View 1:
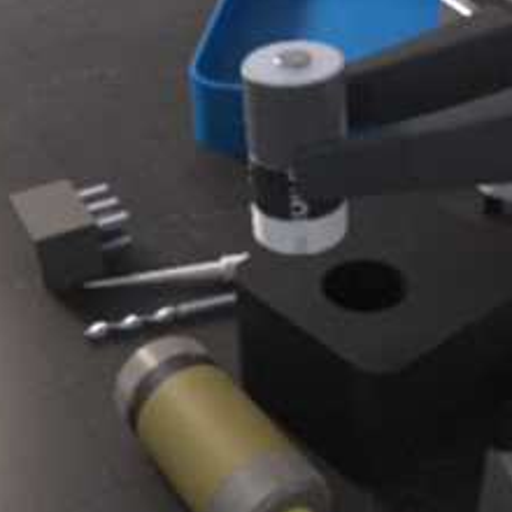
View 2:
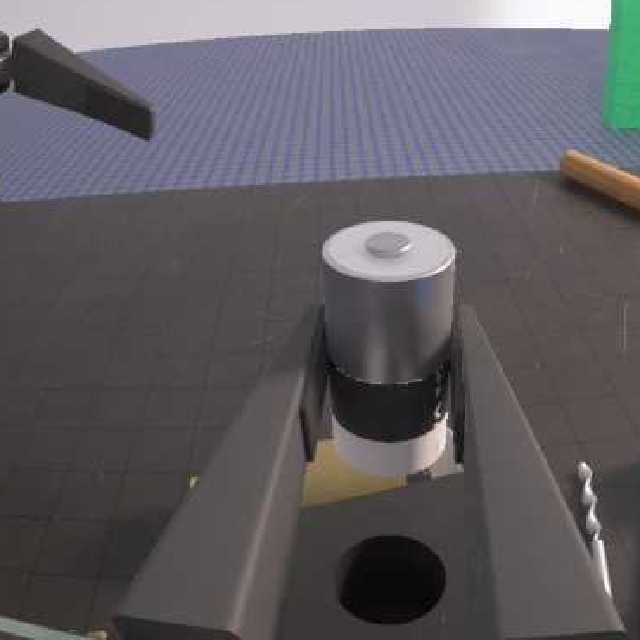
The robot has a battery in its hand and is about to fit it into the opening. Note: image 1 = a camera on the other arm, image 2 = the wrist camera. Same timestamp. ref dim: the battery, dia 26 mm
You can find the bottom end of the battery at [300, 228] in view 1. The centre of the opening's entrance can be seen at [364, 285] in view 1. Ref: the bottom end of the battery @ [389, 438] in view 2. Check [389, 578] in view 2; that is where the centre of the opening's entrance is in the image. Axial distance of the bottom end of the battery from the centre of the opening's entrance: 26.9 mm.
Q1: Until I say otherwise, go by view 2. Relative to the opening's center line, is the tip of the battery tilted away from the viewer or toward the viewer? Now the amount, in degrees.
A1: toward, 2 degrees
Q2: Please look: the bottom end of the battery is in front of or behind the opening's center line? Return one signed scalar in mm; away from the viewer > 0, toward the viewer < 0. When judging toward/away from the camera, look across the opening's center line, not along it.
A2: 21.4
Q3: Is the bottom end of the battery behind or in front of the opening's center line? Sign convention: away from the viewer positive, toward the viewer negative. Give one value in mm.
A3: 21.4
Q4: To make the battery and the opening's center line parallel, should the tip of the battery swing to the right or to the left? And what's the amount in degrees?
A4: right, 1 degree
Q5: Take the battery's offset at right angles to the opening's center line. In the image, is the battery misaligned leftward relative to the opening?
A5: No
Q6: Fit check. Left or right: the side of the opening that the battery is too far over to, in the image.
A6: Right
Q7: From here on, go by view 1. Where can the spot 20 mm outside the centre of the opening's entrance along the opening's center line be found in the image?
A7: [367, 231]
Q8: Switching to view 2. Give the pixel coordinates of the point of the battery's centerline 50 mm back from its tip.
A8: [388, 247]
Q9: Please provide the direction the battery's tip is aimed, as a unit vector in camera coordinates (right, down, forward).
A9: [-0.02, 0.91, 0.42]
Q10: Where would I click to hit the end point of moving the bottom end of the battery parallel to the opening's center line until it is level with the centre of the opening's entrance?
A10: [392, 511]
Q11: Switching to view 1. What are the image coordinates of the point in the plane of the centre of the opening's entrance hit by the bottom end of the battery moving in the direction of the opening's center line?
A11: [300, 302]
